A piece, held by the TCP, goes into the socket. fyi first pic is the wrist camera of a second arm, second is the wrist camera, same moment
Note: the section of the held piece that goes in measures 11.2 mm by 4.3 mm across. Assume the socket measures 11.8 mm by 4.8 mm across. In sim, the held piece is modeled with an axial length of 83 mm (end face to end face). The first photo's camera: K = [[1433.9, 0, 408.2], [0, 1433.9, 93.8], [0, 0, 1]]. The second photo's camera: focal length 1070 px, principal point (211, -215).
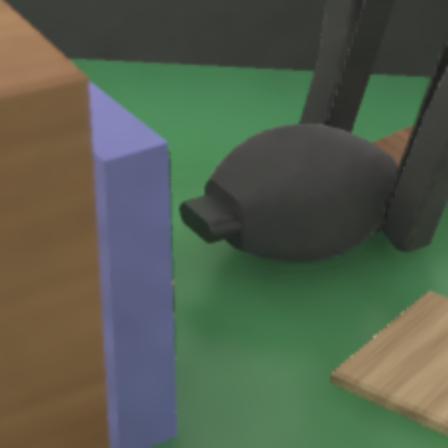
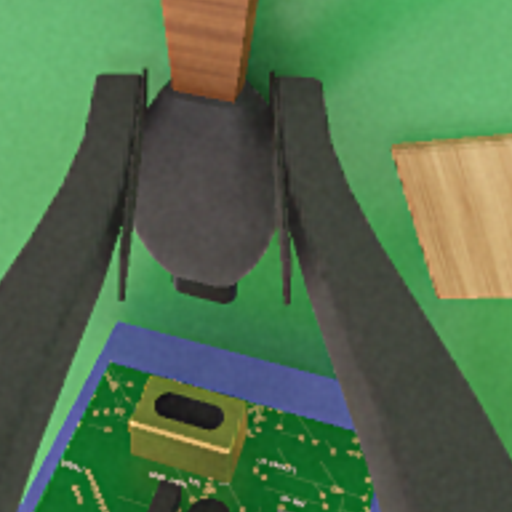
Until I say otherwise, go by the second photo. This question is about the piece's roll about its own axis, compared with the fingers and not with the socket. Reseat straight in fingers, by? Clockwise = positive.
-18°
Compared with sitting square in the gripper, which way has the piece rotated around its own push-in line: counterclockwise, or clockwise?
It has rotated clockwise, by 18 degrees.
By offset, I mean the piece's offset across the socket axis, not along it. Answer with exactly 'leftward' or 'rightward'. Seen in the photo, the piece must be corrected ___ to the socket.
leftward
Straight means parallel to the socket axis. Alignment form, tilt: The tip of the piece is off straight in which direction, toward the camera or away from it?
The tip is off straight by 2° toward the camera.
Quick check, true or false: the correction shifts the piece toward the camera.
True
